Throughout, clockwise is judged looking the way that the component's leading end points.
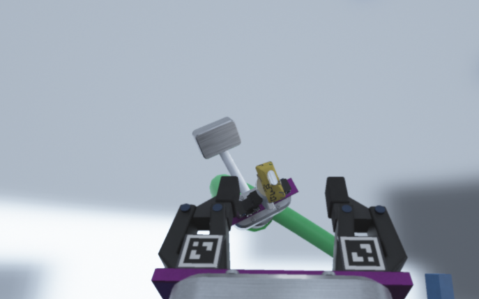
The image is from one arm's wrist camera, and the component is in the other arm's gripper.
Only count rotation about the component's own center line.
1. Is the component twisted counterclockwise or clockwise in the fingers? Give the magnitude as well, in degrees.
Counterclockwise, 6.6°
